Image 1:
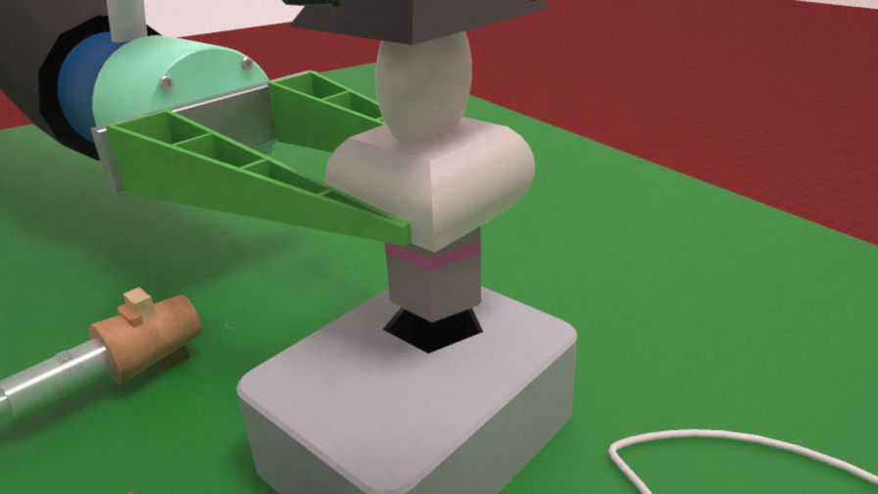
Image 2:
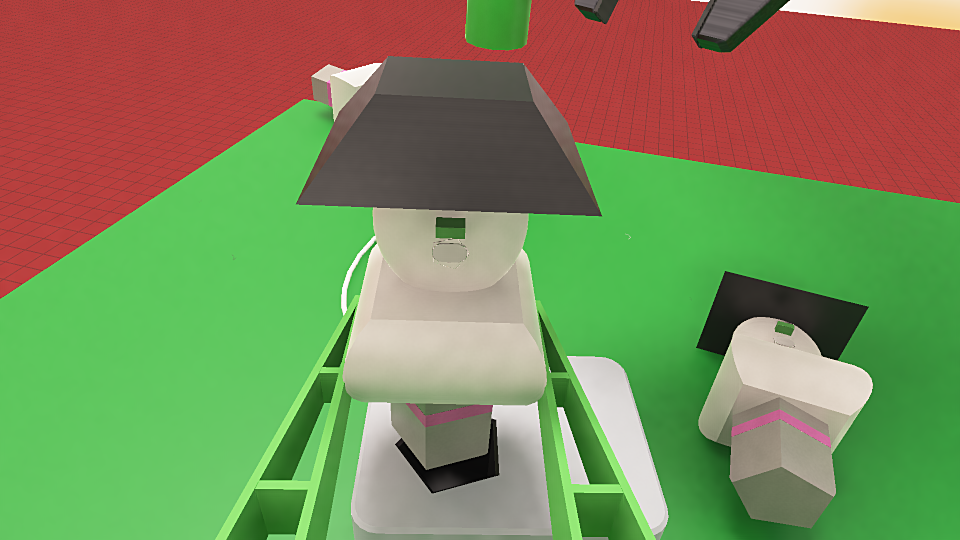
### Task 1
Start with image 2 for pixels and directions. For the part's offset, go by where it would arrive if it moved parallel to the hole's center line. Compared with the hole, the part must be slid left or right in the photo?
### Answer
Right
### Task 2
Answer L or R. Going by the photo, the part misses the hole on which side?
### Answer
L
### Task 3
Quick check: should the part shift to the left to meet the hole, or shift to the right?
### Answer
It should shift to the right.
